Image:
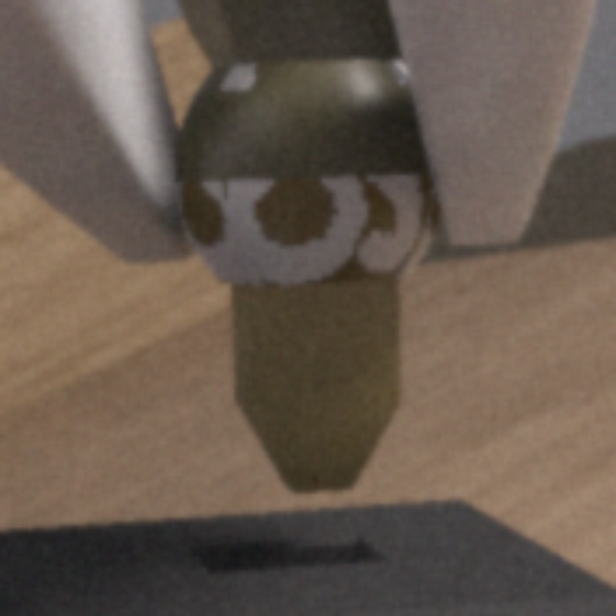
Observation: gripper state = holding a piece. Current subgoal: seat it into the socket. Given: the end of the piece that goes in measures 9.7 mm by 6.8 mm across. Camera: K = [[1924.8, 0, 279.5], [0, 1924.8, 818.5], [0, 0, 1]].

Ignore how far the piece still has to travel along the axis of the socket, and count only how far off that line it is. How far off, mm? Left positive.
-2 mm
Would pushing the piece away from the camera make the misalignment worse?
Yes
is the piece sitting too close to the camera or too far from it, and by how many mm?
too far from the camera, 3 mm
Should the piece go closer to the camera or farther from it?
Closer
